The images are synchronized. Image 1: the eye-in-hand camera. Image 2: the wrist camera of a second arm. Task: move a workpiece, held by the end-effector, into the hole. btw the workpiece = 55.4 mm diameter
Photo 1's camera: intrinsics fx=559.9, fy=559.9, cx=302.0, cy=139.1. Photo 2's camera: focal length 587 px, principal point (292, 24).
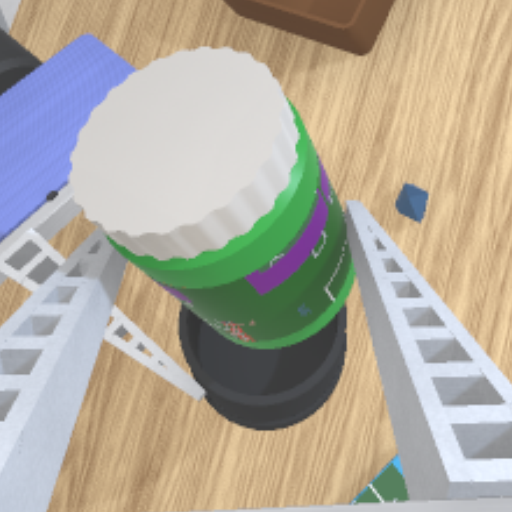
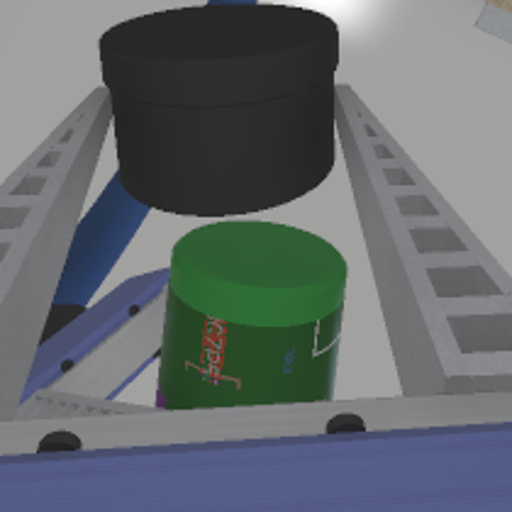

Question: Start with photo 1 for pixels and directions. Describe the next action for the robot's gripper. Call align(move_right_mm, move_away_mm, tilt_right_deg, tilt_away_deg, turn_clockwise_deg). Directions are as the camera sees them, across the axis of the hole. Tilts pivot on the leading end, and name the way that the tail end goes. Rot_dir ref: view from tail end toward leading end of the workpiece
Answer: align(-7.5, -3.9, 15, -3, 0)
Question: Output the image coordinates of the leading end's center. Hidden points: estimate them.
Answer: (276, 265)
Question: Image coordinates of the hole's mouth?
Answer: (262, 314)
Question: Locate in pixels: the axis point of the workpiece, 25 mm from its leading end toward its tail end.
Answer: (251, 231)
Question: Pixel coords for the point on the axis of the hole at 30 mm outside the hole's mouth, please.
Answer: (256, 283)
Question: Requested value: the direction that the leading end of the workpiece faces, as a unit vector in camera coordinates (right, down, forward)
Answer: [0.27, 0.57, 0.77]
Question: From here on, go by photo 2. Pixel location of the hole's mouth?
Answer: (228, 158)
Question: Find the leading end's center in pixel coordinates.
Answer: (261, 249)
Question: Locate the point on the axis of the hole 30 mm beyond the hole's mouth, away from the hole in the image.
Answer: (234, 247)
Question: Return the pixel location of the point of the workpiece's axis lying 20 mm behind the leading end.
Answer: (254, 312)
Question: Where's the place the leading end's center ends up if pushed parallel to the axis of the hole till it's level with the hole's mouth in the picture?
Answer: (256, 154)
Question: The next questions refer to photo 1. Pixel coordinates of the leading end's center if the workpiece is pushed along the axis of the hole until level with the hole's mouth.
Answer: (280, 300)
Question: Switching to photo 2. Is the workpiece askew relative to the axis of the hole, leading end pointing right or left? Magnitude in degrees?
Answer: right, 9°
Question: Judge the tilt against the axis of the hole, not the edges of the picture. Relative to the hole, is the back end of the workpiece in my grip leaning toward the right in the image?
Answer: No
